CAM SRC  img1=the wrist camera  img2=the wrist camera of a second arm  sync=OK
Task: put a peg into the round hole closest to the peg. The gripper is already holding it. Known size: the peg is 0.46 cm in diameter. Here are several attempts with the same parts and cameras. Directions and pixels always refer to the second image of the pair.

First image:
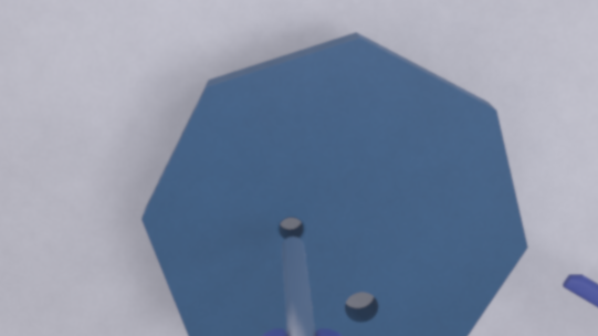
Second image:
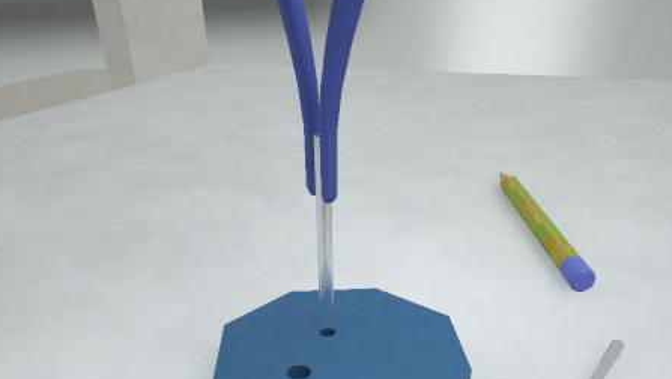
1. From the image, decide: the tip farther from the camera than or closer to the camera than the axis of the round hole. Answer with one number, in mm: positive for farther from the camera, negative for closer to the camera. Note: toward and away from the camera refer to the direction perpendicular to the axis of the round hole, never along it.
0

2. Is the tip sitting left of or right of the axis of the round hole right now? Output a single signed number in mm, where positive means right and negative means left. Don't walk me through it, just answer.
0

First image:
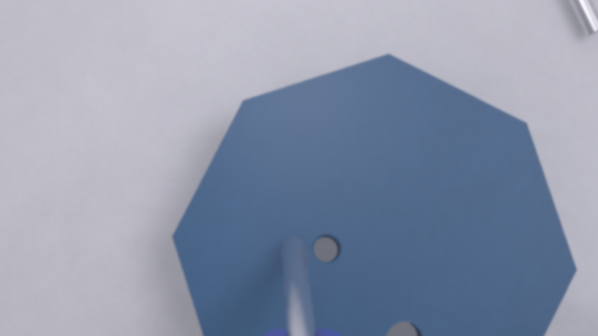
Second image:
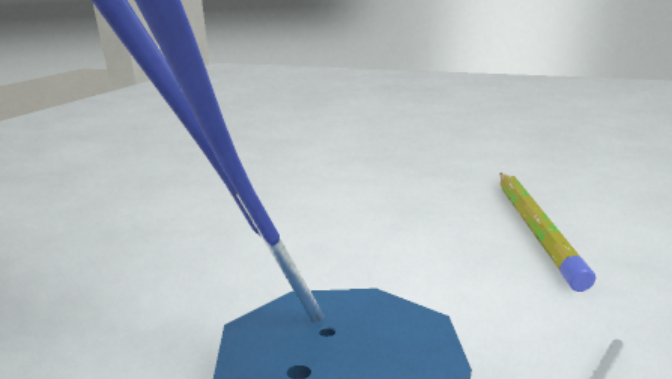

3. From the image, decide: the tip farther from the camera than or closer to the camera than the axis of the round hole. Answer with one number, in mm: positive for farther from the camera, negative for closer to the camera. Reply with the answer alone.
6

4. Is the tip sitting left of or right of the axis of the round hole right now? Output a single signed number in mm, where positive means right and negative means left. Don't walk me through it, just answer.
-3
